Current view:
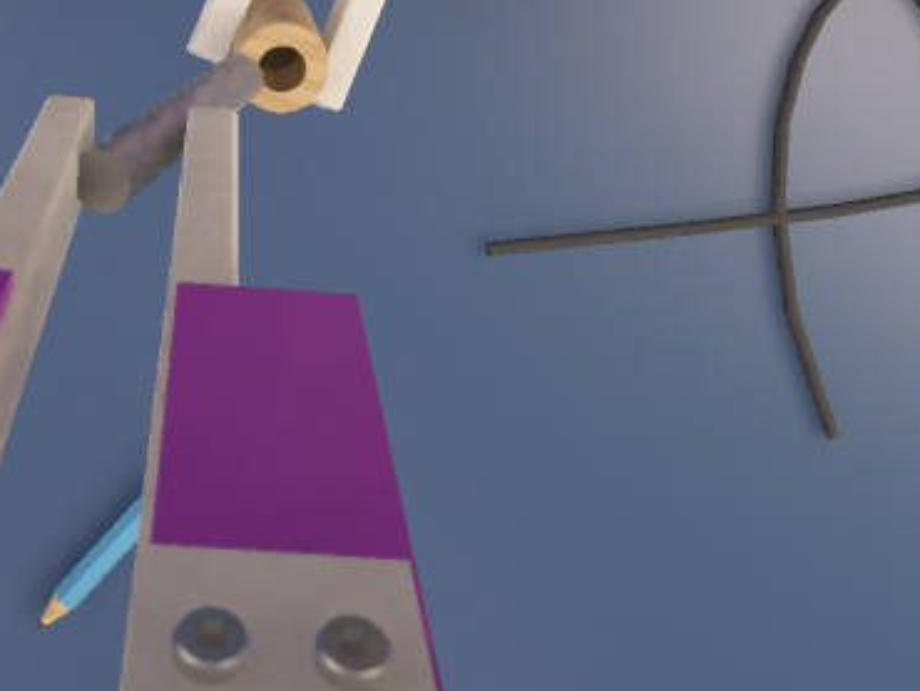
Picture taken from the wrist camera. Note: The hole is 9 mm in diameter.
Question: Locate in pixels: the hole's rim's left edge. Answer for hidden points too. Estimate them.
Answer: [258, 73]

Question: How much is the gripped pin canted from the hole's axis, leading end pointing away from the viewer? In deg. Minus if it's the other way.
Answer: 7.3

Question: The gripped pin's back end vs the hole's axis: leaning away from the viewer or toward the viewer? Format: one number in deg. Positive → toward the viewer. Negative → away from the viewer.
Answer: 7.3

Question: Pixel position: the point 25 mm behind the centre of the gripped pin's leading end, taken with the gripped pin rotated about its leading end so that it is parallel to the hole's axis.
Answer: [247, 127]

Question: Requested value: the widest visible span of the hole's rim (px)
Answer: 49

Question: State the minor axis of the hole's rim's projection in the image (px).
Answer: 46

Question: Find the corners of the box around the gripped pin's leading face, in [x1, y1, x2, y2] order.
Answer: [217, 53, 263, 101]

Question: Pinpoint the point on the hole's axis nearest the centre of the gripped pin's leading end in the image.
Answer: [285, 81]

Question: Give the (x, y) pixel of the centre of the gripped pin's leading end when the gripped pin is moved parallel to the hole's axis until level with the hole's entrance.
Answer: [238, 65]

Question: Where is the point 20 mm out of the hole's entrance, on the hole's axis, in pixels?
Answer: [291, 105]

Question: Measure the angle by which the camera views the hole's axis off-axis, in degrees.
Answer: 18.1

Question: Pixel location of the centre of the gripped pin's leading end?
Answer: [240, 77]

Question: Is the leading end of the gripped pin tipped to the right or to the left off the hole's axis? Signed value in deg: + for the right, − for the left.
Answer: 20.6

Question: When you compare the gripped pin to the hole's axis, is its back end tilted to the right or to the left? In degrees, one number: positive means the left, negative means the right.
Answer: 20.6

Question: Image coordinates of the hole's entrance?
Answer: [282, 69]

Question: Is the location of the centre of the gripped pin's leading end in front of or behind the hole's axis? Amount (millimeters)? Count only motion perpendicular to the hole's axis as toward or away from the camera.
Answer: 2.3 mm in front

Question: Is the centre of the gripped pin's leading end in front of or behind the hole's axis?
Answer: In front

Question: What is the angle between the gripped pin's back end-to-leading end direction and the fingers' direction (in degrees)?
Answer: 19.8
